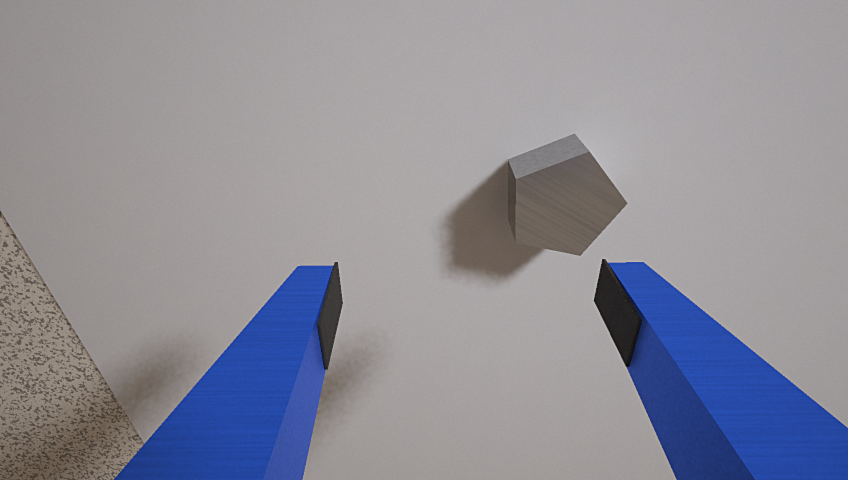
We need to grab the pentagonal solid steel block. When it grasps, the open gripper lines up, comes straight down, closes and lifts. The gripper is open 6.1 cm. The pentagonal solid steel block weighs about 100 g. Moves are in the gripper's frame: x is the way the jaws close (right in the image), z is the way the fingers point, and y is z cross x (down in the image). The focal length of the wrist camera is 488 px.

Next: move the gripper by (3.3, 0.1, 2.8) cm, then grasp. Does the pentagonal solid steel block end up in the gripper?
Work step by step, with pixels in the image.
Open fingertips: (468, 229) and (681, 226)
Their height above the table: 2.6 cm
Way in: clear.
Between the pads: nothing. They close 1.0 cm short of it.
Answer: No.
